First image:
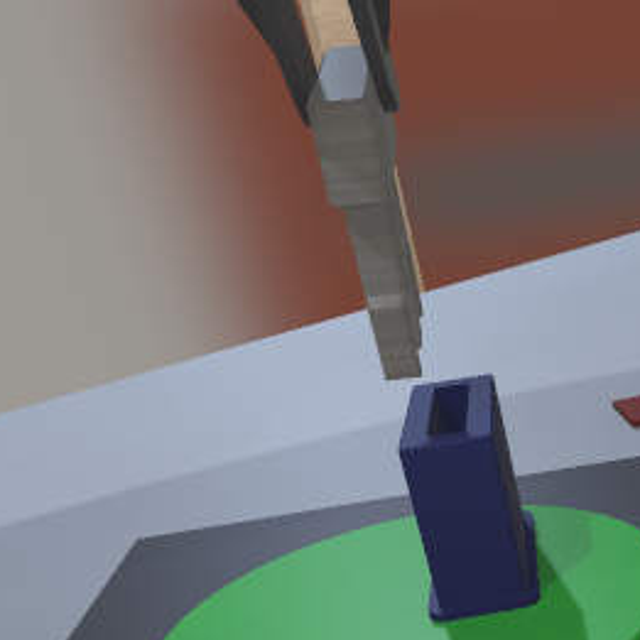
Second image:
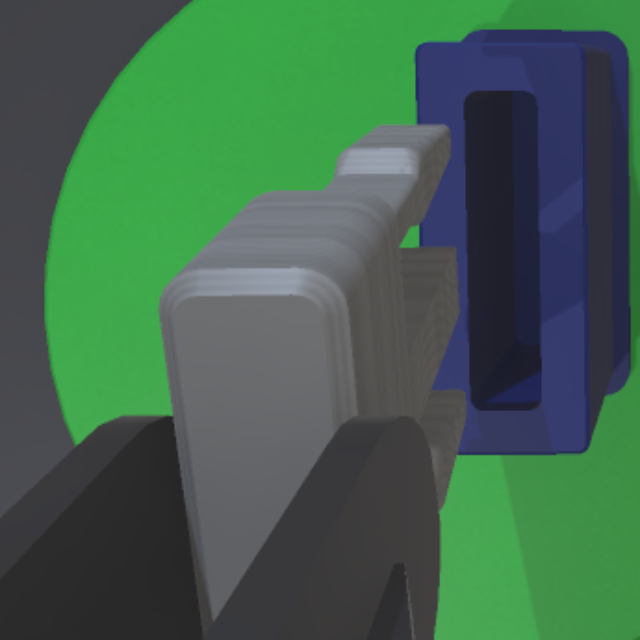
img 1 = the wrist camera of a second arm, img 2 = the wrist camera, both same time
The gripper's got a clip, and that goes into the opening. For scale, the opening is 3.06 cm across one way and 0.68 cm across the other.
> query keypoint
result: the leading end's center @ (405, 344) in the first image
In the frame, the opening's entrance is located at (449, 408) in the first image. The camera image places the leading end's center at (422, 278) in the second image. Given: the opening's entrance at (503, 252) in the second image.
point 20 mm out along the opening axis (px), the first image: (422, 294)
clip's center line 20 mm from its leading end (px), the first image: (379, 229)
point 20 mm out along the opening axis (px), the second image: (461, 290)
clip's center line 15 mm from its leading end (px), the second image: (387, 351)
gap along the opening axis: 12 mm
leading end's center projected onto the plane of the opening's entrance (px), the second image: (452, 256)
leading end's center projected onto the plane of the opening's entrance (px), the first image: (422, 412)

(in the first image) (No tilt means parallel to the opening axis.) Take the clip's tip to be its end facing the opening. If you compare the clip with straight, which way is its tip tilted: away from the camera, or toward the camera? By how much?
Away from the camera, 12 degrees

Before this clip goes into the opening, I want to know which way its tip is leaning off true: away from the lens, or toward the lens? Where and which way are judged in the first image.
Away from the lens

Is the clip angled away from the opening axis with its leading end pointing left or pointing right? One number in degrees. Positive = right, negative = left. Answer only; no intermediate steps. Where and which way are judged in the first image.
-1

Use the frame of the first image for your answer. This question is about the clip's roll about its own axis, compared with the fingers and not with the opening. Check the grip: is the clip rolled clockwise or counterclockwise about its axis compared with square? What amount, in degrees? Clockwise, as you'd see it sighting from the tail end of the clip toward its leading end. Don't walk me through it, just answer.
1° clockwise

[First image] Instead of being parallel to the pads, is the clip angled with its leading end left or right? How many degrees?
5° left

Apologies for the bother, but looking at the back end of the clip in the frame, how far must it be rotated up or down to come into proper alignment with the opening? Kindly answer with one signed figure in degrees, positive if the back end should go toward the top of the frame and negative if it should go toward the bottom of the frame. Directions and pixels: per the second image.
+11°

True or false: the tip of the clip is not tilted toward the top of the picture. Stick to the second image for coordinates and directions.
False
